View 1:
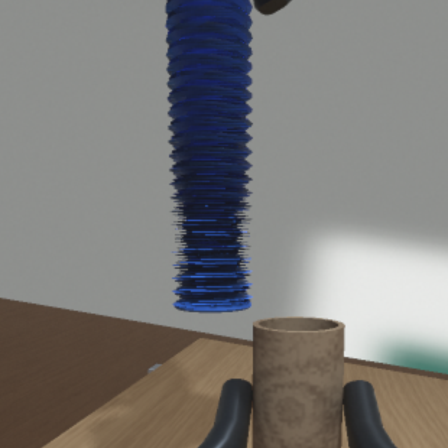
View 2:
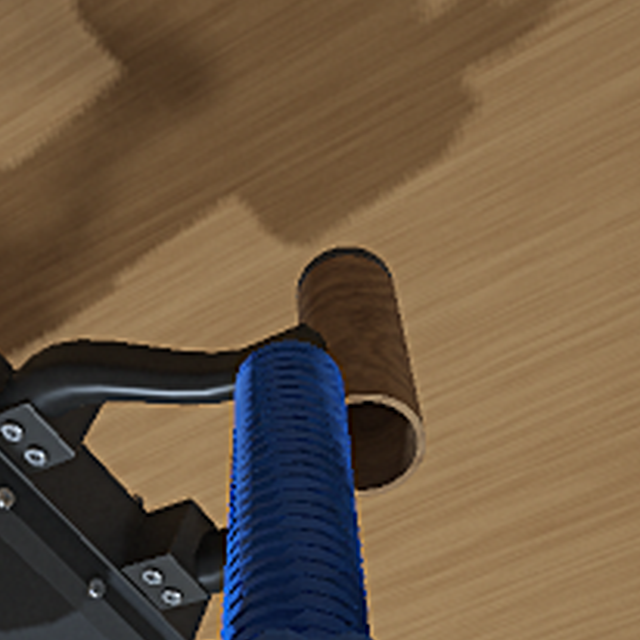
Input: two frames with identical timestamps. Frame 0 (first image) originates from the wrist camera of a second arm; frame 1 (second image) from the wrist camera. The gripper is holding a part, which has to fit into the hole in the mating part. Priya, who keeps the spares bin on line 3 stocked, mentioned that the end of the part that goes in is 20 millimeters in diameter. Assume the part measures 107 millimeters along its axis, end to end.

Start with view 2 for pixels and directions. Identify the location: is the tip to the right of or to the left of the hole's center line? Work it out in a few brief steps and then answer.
Tip at (289, 386), hole at (364, 447)
Gap along the axis ≈ 4.5 mm
Pushed straight in, it lands at (289, 374)
Its miss has a component of 69.2 px to the left
Scale that way ≈ 5.29 px/mm
Offset = 69.2 / 5.29 = 13.1 mm
=> left

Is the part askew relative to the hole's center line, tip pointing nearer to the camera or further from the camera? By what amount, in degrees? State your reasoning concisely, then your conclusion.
Tip at (289, 386)
50 mm back along its center line: (293, 561)
If it were straight, that would be at (293, 561)
The difference has a component of 0.2 px nearer to the camera
At about 5.36 px/mm, that's 0.2 / 5.36 = 0.0 mm
Its rear end leans asin(0.0 / 50) = 0° that way
=> 0°

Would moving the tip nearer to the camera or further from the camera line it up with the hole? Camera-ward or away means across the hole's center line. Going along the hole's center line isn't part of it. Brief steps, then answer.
View 2: tip at (289, 386), hole at (364, 447)
View 1: tip at (213, 307), hole at (298, 323)
Let g be the gap along the axis, d the offset away from view 2's camera, and s the offset to the right in view 2
s ≈ -13.1 mm
In view 2 it looks -12.7 mm out along the axis: 0.55 g + 0.83 d + 0.05 s = -12.7
In view 1 it looks 3.8 mm out along the axis: 0.99 g - 0.08 d + 0.15 s = 3.8
Solving: g = 4.4 mm, d = -17.4 mm
=> further
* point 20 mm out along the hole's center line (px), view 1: (299, 245)
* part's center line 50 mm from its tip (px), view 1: (210, 96)
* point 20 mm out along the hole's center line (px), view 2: (372, 508)
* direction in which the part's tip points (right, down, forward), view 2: [0.01, -0.61, 0.79]
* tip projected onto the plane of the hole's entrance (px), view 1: (213, 324)
